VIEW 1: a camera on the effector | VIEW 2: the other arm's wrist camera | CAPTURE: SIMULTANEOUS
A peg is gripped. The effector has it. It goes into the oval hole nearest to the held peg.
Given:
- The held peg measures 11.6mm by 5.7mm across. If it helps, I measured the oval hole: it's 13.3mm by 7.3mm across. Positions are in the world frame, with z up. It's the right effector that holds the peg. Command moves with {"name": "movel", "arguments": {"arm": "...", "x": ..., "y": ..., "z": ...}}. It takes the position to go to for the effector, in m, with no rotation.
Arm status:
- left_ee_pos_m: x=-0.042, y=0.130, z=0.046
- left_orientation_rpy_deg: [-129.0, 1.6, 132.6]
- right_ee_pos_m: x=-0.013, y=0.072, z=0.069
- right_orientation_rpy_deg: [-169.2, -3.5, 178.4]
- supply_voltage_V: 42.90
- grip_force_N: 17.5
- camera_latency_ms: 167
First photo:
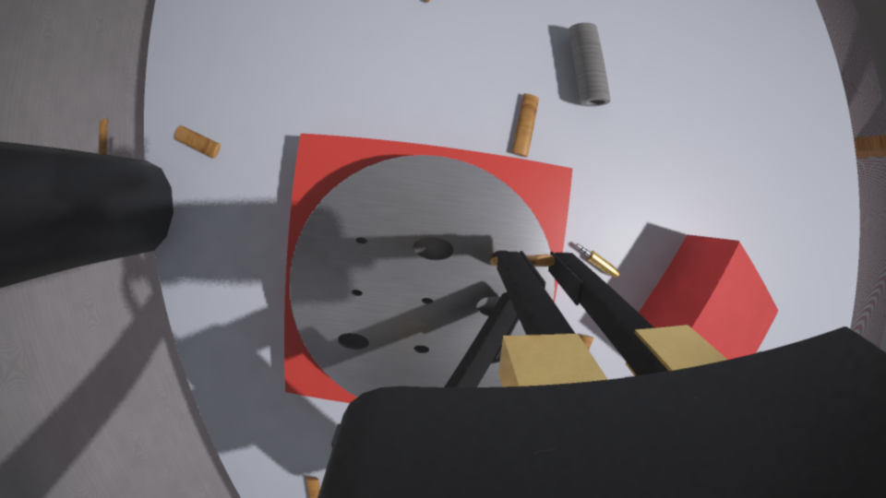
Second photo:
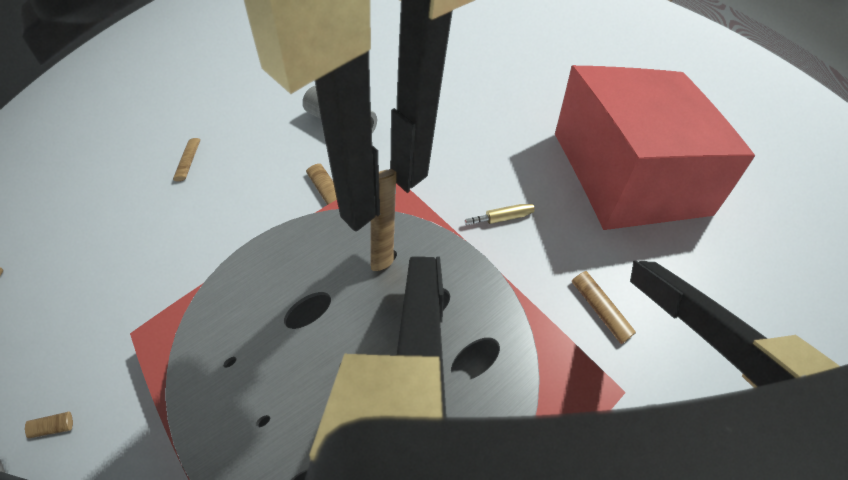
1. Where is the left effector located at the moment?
x=-0.042, y=0.130, z=0.046
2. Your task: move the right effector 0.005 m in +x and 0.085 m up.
{"name": "movel", "arguments": {"arm": "right", "x": -0.008, "y": 0.072, "z": 0.154}}
